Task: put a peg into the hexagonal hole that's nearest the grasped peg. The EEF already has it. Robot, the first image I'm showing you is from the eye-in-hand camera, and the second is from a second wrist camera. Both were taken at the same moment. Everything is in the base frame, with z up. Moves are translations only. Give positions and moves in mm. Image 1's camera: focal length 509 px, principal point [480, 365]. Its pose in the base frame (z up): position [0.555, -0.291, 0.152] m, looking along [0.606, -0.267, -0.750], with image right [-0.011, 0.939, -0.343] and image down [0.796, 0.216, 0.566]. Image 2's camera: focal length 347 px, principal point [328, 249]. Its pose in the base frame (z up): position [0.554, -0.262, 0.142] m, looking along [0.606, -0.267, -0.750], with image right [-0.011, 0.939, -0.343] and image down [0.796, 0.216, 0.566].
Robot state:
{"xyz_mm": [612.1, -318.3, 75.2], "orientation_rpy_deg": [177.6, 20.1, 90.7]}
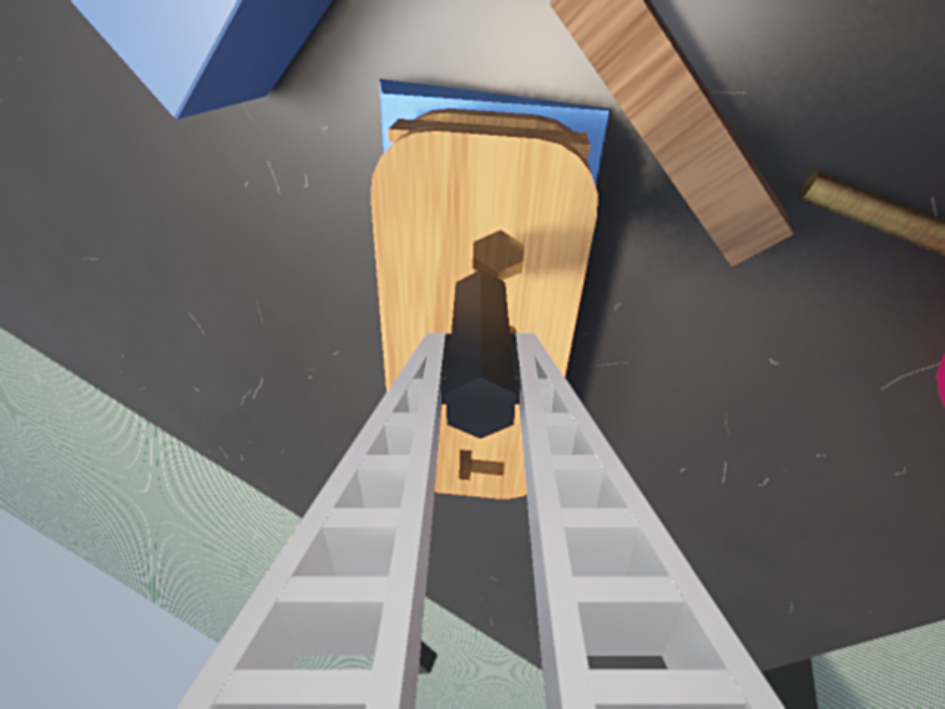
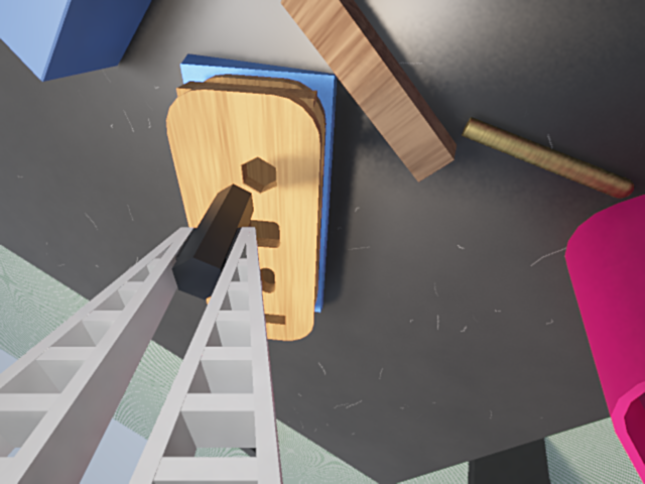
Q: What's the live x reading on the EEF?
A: 612.1 mm
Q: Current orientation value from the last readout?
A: [177.6, 20.1, 90.7]
